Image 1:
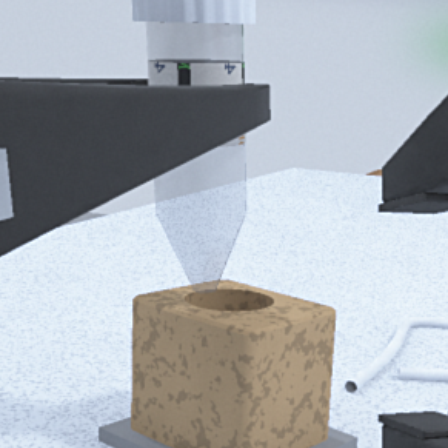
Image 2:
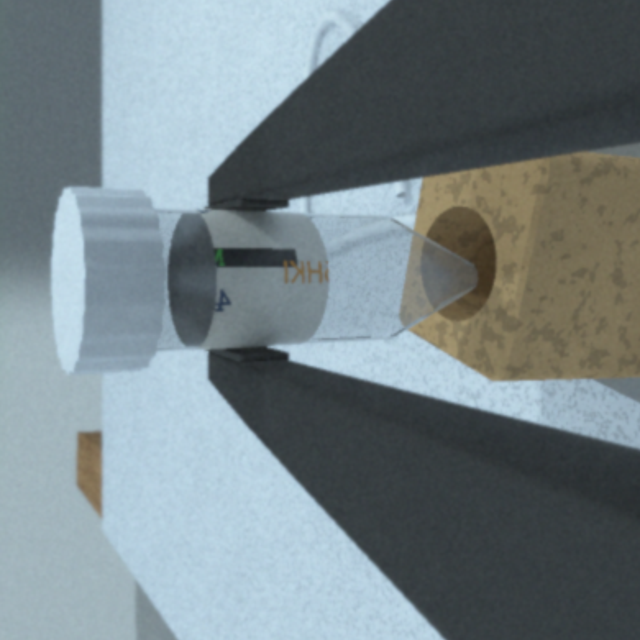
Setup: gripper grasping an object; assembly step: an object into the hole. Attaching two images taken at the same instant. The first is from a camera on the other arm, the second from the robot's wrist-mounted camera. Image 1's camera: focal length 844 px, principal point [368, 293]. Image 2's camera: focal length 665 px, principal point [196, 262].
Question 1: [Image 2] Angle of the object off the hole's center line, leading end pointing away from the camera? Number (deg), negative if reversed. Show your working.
If it were straight, the object would be seen about 51° from end-on
It's seen about 47° from end-on
Its rear end leans 51 - 47 = 4° towards the camera, so its leading end points away from the camera
Answer: 4
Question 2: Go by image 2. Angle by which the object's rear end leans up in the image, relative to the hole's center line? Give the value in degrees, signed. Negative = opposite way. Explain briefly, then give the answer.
Leading end at [466, 276]
50 mm back along its center line: [257, 278]
If it were straight, that would be at [248, 271]
The difference has a component of 6.5 px down in the image
At about 5.25 px/mm, that's 6.5 / 5.25 = 1.2 mm
Its rear end leans asin(1.2 / 50) = 1° that way, so its leading end points up in the image
Answer: -1
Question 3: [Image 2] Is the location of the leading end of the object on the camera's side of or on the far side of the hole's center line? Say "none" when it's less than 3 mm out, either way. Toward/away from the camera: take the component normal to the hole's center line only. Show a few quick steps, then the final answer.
Image 2: leading end at [466, 276], hole at [455, 263]
Image 1: leading end at [204, 289], hole at [229, 299]
Let g be the gap along the axis, d the offset away from image 2's camera, and s the offset downward in image 2
s ≈ 2.8 mm
In image 2 it looks -2.3 mm out along the axis: 0.79 g + 0.61 d - 0.01 s = -2.3
In image 1 it looks 2.5 mm out along the axis: 0.97 g + 0.22 d + 0.13 s = 2.5
Solving: g = 4.3 mm, d = -9.3 mm
Answer: Camera's side
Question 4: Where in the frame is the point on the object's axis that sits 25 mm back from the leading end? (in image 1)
[201, 204]
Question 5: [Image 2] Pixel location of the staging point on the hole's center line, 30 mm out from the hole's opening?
[338, 260]
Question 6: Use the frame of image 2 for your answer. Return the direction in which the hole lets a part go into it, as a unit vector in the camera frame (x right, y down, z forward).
[0.96, 0.03, 0.28]
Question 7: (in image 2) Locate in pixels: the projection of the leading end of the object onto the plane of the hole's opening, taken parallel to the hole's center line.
[483, 277]
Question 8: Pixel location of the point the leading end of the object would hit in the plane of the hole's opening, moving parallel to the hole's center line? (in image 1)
[204, 304]
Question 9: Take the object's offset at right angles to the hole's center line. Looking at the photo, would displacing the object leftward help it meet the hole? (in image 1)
No
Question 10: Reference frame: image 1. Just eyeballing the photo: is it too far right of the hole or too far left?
It's too far left.
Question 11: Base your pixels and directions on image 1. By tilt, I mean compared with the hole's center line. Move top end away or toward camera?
away
